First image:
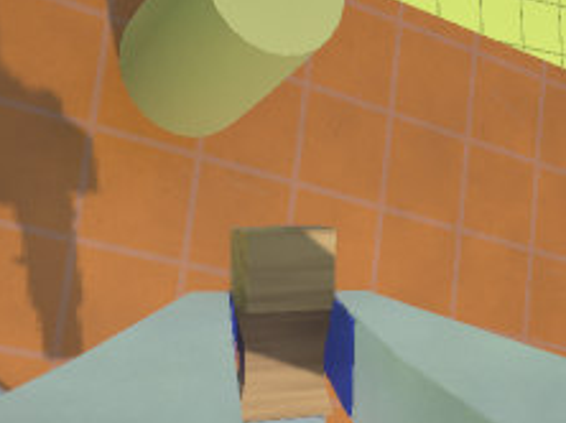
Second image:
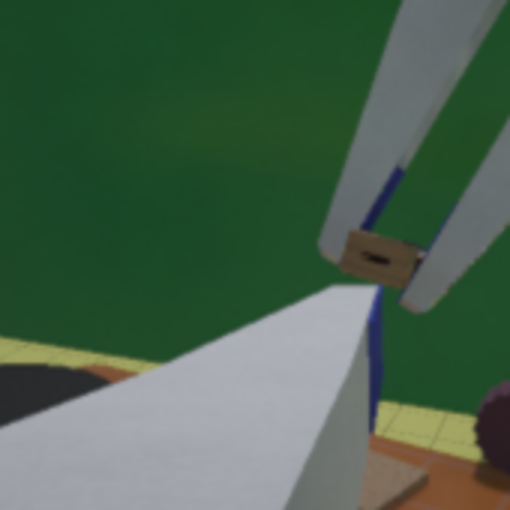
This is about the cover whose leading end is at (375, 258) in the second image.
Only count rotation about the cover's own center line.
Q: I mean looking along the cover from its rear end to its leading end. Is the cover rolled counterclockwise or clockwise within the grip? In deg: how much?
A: clockwise, 15°
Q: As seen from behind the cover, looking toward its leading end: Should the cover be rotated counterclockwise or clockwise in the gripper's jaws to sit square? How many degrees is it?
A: counterclockwise, 15°
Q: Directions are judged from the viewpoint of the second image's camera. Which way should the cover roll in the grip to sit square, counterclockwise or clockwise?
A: clockwise
